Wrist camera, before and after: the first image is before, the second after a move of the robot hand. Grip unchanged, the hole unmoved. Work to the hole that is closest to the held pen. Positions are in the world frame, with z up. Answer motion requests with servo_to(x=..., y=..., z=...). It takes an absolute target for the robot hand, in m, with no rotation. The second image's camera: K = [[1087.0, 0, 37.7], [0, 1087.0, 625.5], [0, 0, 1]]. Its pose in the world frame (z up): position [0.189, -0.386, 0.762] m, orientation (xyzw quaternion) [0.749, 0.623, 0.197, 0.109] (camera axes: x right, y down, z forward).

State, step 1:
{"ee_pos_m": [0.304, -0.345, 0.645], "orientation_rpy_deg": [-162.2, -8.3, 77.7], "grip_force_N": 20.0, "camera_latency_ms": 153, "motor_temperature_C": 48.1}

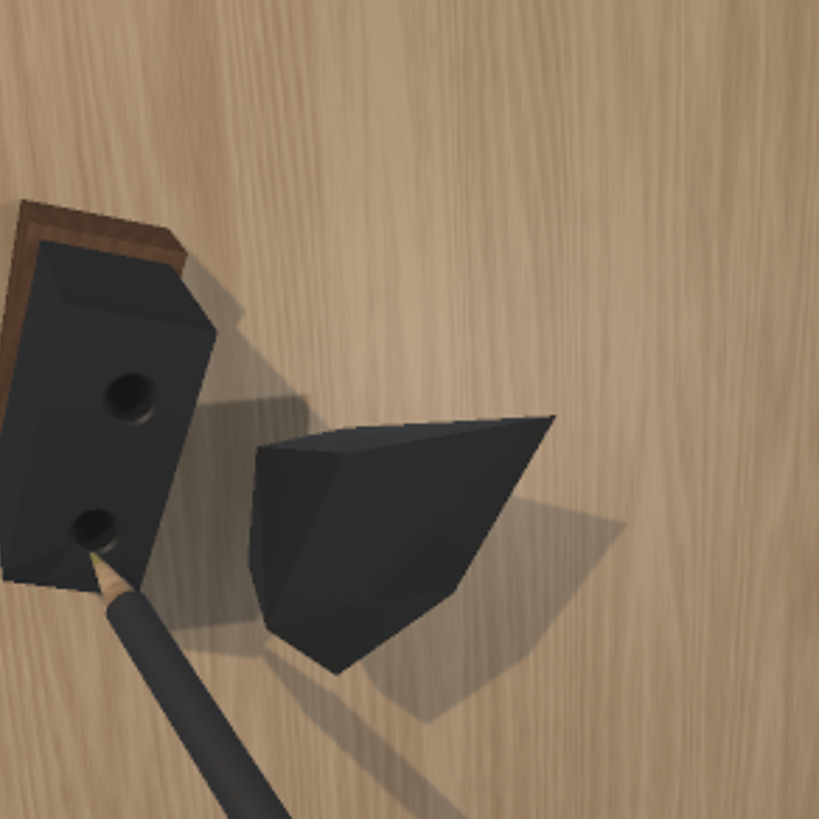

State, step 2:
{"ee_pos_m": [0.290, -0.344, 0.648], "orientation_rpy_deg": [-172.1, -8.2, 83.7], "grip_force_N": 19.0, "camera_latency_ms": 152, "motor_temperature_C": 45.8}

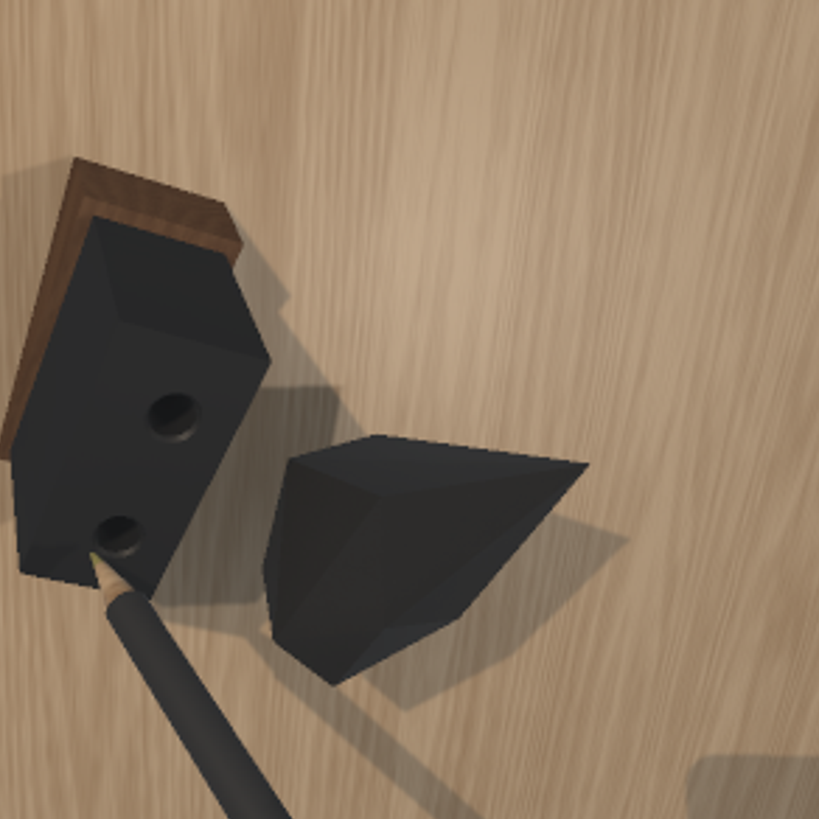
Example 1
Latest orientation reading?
[-172.1, -8.2, 83.7]

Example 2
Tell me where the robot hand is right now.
[0.290, -0.344, 0.648]

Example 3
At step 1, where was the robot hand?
[0.304, -0.345, 0.645]
